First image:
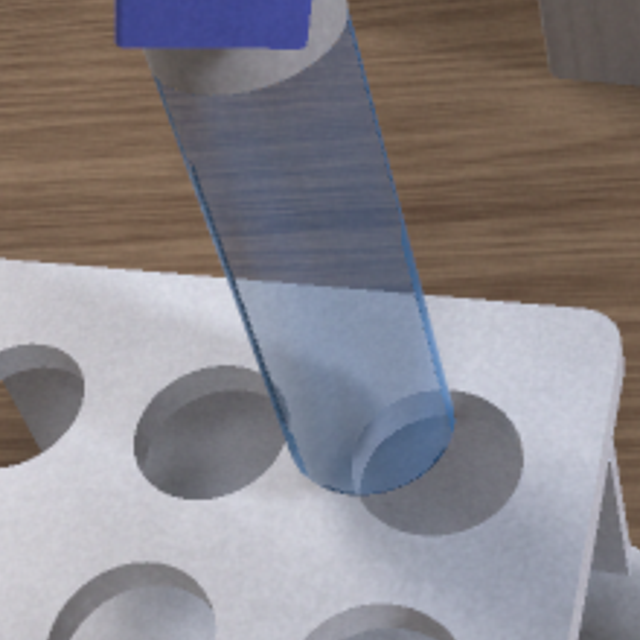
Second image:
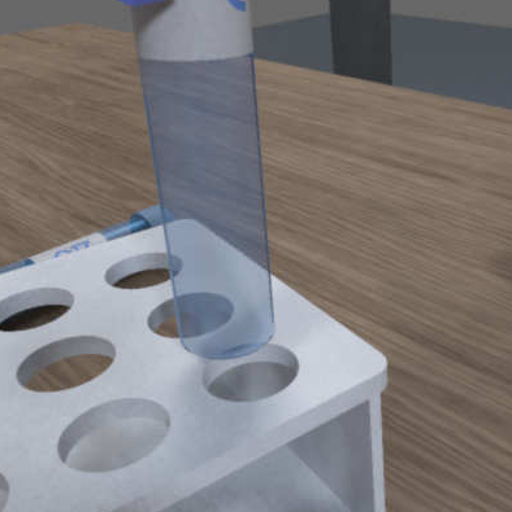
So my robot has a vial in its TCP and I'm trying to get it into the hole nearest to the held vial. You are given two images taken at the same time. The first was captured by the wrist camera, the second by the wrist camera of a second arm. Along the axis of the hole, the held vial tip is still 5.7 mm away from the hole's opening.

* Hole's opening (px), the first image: [436, 460]
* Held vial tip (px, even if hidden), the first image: [371, 431]
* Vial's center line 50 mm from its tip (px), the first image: [266, 95]
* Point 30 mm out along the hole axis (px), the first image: [388, 291]
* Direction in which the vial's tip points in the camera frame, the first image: [0.28, 0.78, 0.57]
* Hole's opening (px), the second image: [251, 370]
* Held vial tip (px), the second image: [228, 336]
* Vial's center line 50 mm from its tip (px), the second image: [201, 97]
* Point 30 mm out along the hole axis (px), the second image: [231, 243]
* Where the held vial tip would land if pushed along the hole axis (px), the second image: [232, 358]
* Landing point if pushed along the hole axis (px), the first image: [381, 459]
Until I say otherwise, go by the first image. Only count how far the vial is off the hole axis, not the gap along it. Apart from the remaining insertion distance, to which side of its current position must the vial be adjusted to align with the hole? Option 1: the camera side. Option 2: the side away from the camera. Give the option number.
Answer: 1
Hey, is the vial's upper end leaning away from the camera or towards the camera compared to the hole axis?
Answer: Away
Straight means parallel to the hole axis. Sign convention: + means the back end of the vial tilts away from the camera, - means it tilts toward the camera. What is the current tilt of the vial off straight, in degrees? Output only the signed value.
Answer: +4
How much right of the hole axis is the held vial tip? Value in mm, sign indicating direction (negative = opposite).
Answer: -6.2
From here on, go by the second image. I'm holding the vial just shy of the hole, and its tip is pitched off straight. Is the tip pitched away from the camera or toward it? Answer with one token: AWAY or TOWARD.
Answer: TOWARD
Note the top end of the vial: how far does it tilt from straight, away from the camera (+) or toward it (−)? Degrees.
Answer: 3°
